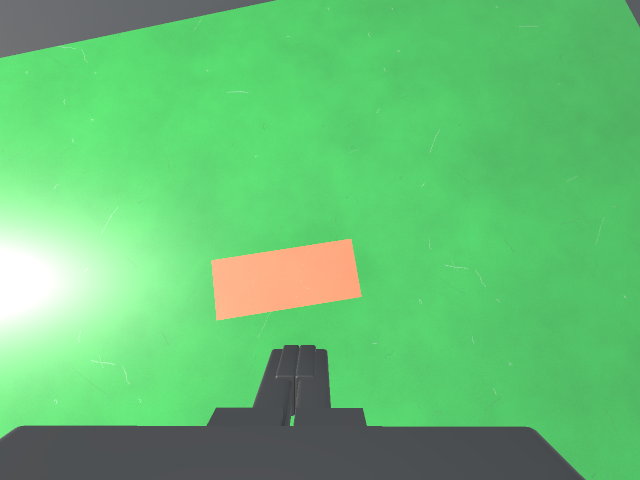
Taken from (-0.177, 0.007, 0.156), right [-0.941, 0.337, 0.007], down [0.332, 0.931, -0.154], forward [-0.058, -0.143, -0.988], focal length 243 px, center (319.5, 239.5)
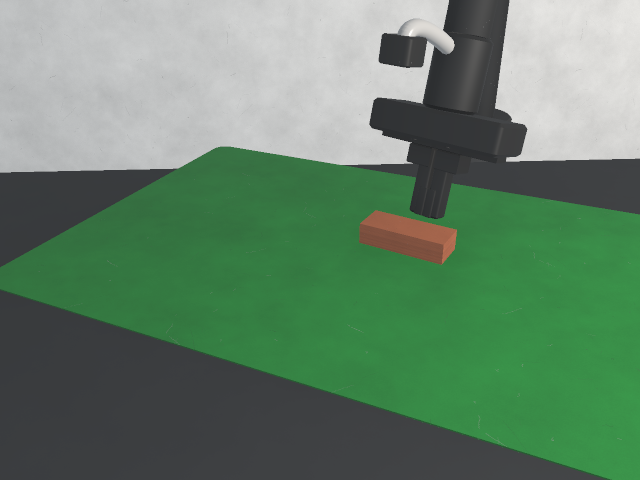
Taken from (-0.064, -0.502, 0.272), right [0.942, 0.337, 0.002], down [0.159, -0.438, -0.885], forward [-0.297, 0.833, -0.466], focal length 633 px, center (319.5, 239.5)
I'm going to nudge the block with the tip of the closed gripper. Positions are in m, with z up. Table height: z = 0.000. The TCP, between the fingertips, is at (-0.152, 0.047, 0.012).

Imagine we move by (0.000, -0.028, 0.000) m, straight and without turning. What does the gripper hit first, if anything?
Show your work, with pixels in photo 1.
Path of the gripper's tip: (299, 361) to (283, 312)
Height above the table: 0.012 m to 0.012 m
After 0.021 m, a finger hits the block at (273, 309).
Answer: The block

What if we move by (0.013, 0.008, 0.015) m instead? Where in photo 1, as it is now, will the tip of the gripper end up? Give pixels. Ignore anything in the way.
(277, 398)

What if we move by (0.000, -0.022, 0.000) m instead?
(287, 323)

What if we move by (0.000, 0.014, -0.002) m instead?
(308, 386)
